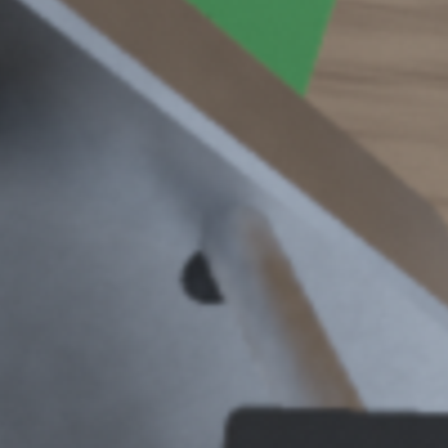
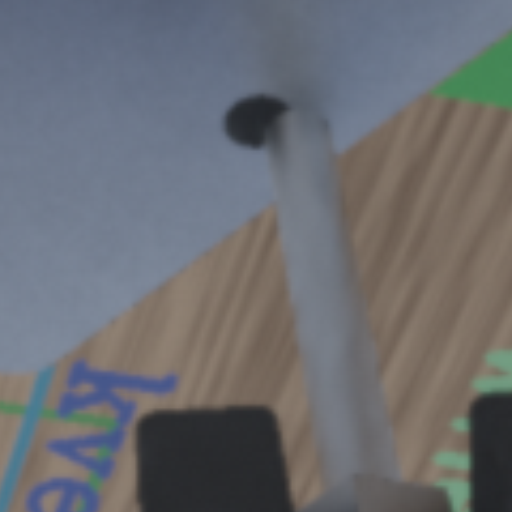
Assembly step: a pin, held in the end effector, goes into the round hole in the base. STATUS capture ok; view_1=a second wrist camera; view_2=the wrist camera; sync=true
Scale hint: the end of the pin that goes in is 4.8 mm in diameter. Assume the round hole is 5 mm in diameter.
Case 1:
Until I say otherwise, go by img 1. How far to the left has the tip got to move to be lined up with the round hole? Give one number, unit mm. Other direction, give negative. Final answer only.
2.1

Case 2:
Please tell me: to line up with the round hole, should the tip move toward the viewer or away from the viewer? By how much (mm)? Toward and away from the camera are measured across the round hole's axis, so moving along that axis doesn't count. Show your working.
Img 1: tip at (236, 237), round hole at (217, 273)
Img 2: tip at (297, 135), round hole at (258, 121)
Let g be the gap along the axis, d the offset away from img 1's camera, and s the offset to the right in img 1
s ≈ 2.1 mm
In img 1 it looks -1.6 mm out along the axis: 0.62 g + 0.78 d - 0.01 s = -1.6
In img 2 it looks 2.6 mm across the axis (right is positive): -0.97 d + 0.24 s = 2.6
Solving: g = 0.2 mm, d = -2.2 mm
Final answer: 2.2 mm away

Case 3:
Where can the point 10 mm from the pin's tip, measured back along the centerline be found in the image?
(280, 326)

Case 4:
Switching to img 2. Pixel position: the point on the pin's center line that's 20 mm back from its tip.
(336, 347)

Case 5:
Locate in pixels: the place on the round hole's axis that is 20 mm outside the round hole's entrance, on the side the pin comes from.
(286, 333)

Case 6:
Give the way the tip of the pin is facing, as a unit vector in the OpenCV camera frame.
[-0.05, -0.56, 0.83]

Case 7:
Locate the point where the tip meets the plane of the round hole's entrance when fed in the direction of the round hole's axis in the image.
(297, 133)

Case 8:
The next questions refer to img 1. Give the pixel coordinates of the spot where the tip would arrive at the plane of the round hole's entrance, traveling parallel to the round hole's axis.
(235, 235)
